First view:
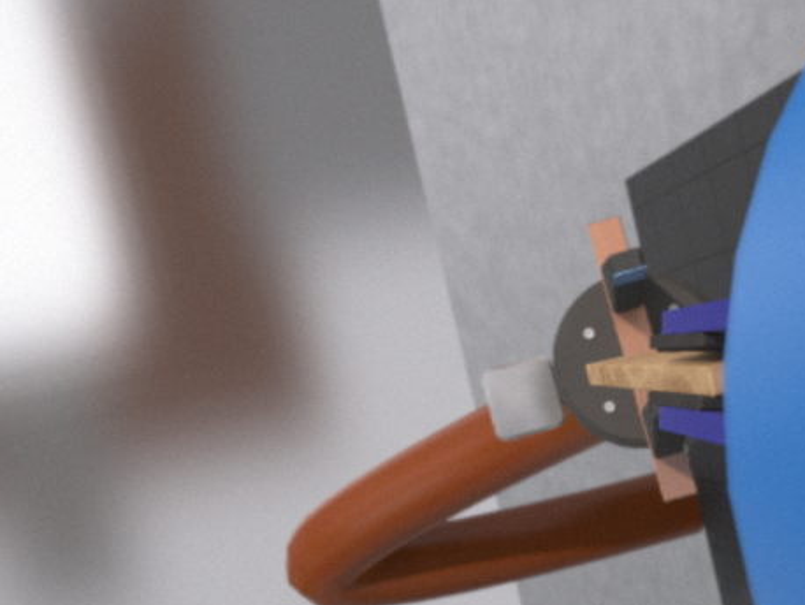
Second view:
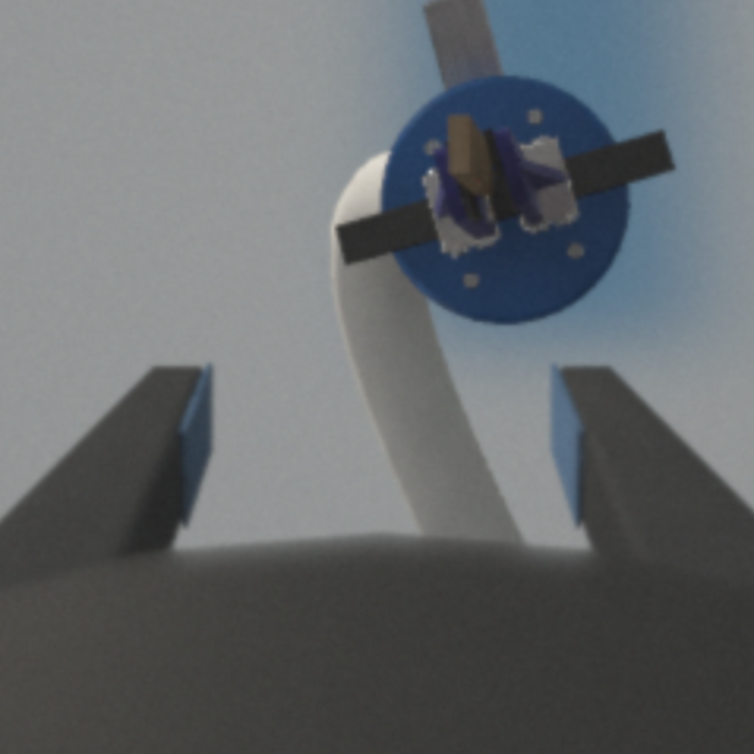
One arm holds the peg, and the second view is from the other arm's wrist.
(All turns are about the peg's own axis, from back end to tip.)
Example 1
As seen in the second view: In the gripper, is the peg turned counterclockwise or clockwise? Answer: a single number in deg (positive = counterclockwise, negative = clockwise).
-14

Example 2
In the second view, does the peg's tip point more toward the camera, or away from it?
toward
